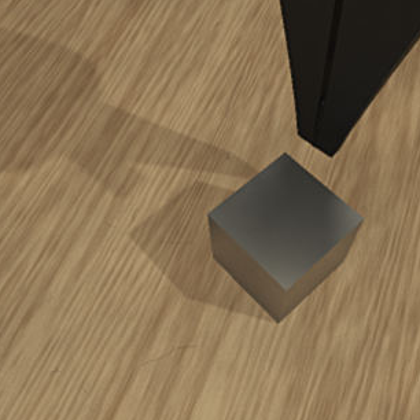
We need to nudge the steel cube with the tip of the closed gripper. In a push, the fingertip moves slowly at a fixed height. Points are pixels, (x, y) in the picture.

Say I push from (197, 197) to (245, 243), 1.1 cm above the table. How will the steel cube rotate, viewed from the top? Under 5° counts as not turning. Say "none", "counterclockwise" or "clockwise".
counterclockwise
